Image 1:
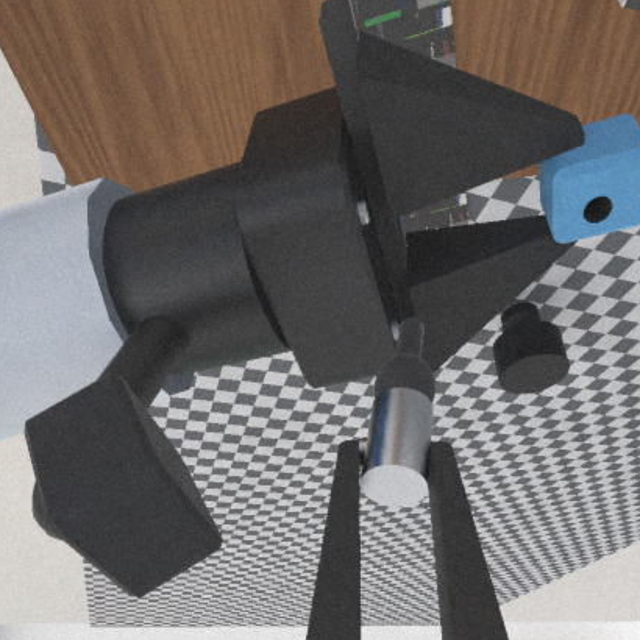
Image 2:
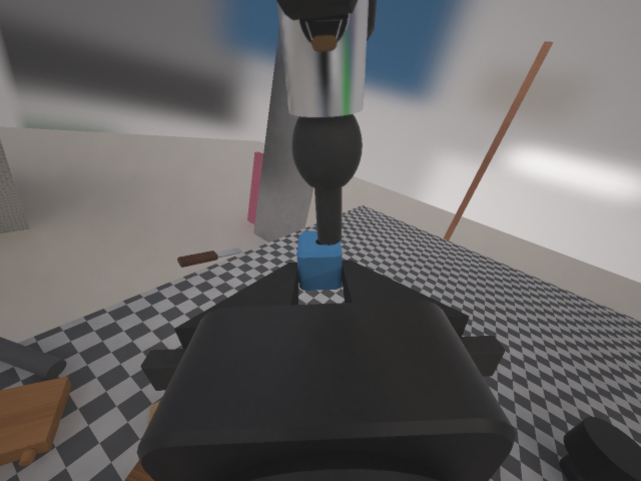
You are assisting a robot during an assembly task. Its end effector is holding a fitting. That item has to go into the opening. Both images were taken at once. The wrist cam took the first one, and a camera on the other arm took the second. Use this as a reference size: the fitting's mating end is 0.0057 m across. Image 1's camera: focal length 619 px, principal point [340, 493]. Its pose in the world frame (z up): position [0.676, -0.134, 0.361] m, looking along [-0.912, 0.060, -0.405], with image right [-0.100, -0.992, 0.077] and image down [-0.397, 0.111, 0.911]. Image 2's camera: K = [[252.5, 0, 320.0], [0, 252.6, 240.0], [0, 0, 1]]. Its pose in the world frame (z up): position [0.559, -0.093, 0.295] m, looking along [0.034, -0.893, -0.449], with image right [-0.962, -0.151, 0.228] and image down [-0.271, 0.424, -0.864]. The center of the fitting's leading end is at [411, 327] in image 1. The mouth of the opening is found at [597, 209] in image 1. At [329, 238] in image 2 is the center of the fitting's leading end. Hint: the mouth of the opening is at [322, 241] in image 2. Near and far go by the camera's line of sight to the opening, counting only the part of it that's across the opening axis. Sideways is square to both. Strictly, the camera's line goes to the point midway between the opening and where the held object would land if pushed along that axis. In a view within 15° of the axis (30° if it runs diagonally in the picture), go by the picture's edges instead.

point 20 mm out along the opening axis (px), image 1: [620, 255]
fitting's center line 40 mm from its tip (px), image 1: [397, 458]
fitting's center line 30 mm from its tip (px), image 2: [325, 89]
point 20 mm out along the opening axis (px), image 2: [321, 198]
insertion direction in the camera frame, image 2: [0.03, 0.88, 0.48]
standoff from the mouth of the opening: 26.7 mm
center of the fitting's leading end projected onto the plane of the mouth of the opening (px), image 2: [330, 321]
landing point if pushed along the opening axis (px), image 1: [405, 262]
